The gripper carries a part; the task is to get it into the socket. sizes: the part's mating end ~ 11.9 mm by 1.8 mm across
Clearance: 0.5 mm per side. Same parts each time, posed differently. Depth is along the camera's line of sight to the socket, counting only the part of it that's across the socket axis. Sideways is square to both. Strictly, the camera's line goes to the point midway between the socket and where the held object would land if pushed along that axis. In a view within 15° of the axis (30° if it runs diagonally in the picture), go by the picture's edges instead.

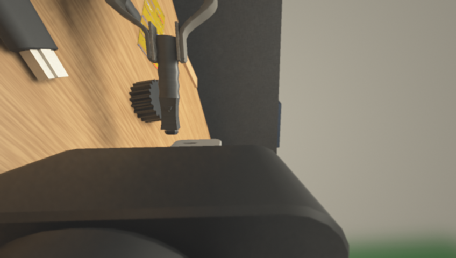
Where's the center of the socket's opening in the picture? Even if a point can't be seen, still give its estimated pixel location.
(190, 143)
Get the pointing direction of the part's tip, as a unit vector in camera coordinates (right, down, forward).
[-0.04, 0.98, 0.21]

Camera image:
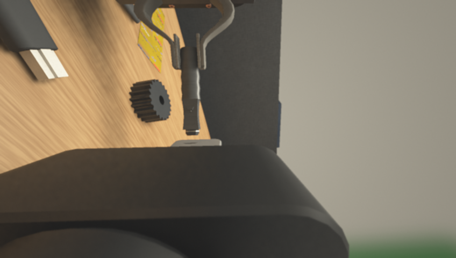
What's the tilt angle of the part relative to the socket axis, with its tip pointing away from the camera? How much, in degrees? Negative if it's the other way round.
-12
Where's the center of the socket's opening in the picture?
(190, 143)
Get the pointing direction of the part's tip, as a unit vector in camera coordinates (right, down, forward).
[0.03, 1.00, 0.00]

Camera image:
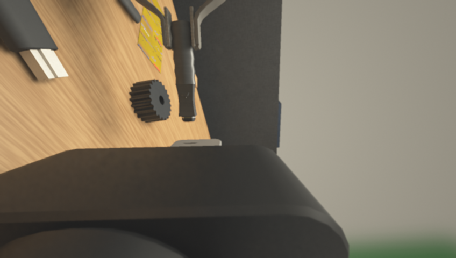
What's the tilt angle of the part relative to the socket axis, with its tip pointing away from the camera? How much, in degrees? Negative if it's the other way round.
0
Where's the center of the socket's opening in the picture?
(190, 143)
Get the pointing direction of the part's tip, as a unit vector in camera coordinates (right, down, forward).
[0.02, 0.98, 0.22]

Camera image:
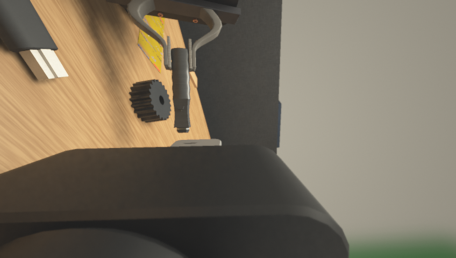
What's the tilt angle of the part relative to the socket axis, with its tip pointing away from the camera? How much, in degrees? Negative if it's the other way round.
-8
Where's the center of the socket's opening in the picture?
(190, 143)
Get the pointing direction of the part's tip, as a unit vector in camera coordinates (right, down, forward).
[0.02, 1.00, 0.07]

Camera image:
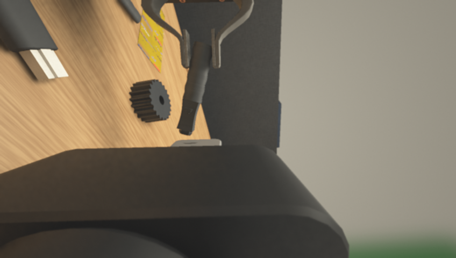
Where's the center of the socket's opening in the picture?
(190, 143)
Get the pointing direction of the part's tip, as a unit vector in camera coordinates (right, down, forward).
[-0.26, 0.94, 0.20]

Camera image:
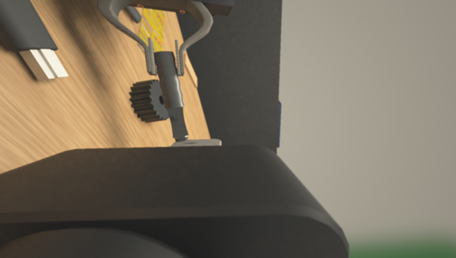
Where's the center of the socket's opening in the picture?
(190, 143)
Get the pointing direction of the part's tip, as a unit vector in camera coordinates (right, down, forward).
[0.13, 0.97, 0.22]

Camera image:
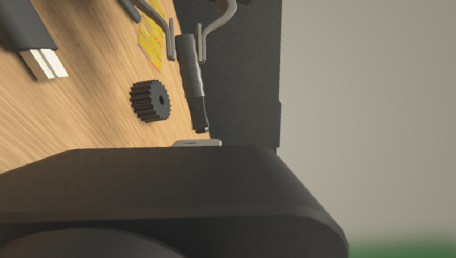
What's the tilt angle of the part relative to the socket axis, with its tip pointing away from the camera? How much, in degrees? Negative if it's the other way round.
0
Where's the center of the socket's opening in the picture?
(190, 143)
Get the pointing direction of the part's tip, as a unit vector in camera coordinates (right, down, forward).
[0.14, 0.96, 0.25]

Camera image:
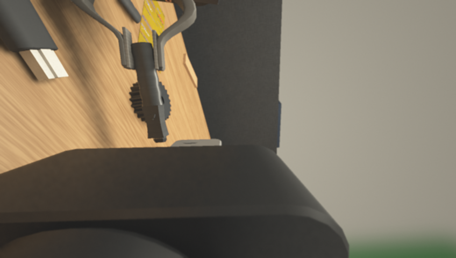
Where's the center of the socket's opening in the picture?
(190, 143)
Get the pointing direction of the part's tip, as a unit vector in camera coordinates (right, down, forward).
[0.08, 0.97, 0.22]
